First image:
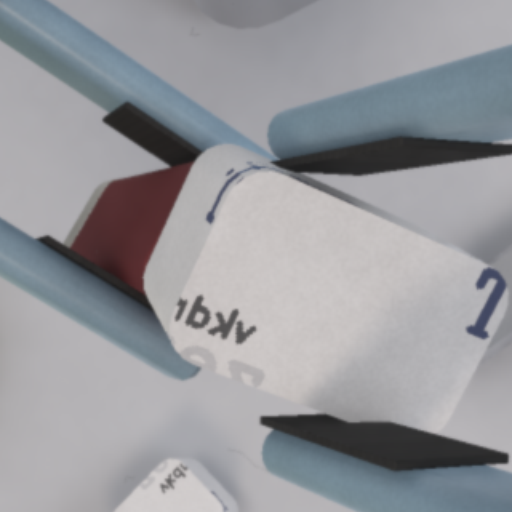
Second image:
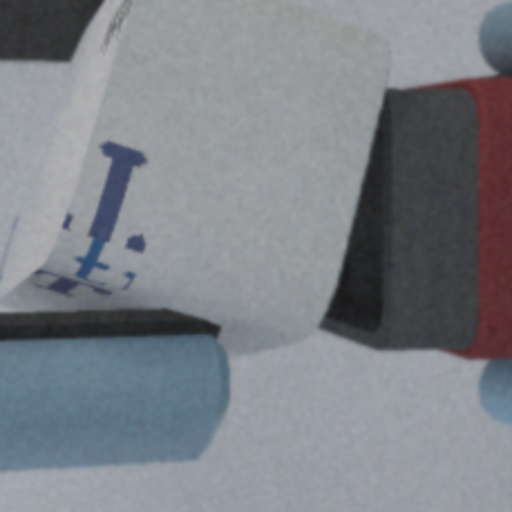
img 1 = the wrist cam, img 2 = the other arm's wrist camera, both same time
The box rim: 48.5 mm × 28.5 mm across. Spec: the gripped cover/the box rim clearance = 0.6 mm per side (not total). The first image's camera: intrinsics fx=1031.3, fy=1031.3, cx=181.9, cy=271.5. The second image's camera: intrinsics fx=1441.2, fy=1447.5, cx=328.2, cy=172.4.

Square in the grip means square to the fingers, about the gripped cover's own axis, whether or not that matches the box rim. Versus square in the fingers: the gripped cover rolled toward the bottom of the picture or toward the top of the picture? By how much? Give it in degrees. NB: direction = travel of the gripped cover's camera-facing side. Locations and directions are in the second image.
down, 21°
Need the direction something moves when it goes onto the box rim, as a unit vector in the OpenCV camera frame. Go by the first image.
[-0.36, -0.01, 0.93]
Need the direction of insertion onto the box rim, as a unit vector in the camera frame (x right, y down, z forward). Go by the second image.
[0.96, 0.00, 0.28]
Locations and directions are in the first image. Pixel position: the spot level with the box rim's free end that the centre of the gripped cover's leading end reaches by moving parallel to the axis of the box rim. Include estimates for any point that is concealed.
(280, 268)
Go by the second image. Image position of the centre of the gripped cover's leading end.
(282, 216)
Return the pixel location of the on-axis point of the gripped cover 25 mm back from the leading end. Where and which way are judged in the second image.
(79, 148)
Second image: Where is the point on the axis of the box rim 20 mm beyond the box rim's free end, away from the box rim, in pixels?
(164, 216)
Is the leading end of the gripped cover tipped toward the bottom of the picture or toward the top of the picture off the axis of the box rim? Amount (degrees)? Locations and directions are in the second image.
down, 18°
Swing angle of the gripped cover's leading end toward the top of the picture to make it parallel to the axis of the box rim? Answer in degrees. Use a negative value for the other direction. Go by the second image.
+18
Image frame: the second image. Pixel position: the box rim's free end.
(327, 214)
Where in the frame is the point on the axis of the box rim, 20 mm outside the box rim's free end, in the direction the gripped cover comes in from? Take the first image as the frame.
(345, 280)
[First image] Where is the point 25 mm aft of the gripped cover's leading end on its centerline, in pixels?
(339, 310)
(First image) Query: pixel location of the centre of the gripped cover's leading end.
(295, 269)
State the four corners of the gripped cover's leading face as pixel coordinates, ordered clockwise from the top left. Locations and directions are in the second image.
(253, 129), (403, 21), (324, 338), (188, 368)
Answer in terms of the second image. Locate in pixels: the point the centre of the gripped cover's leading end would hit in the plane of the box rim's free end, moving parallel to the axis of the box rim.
(335, 215)
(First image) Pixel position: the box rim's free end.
(294, 278)
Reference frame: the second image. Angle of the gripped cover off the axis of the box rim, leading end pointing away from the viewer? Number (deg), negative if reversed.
+1
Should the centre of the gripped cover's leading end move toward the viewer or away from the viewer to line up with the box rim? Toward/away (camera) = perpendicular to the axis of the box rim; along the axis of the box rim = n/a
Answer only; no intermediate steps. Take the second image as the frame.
away
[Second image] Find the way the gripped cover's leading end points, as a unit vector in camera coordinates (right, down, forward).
[0.91, 0.31, 0.27]
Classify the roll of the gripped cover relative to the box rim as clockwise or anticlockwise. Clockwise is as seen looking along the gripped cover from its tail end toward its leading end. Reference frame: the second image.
anticlockwise
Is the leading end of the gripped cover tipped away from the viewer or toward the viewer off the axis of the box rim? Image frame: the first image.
away
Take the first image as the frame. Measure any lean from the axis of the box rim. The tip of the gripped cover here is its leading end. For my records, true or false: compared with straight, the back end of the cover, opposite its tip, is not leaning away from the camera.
True
